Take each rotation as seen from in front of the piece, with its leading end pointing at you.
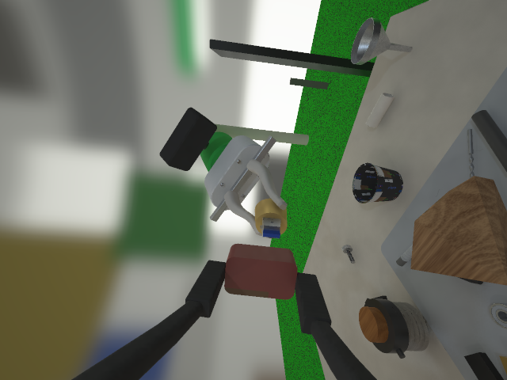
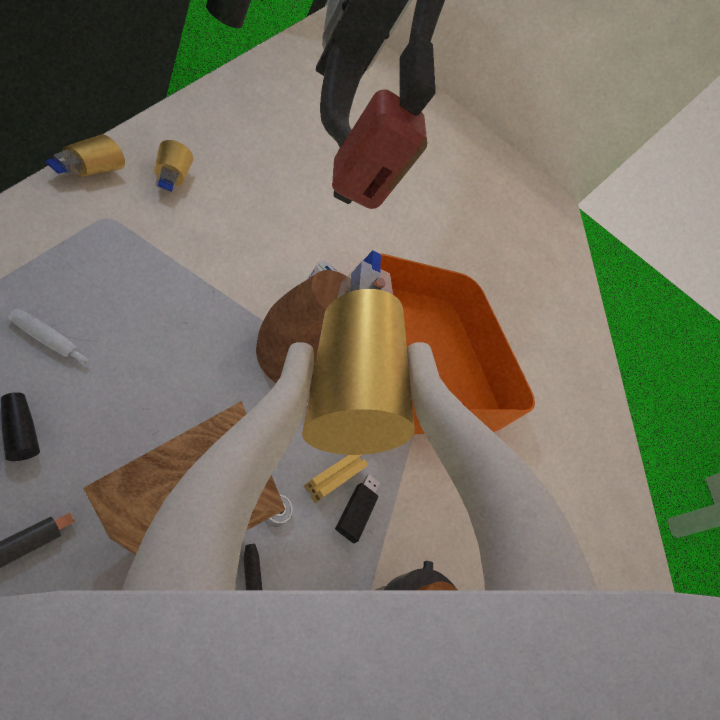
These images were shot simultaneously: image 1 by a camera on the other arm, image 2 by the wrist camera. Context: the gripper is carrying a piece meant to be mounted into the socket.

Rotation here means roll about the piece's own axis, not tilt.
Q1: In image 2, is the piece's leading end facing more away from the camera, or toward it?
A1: away

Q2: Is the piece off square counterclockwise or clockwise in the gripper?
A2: counterclockwise
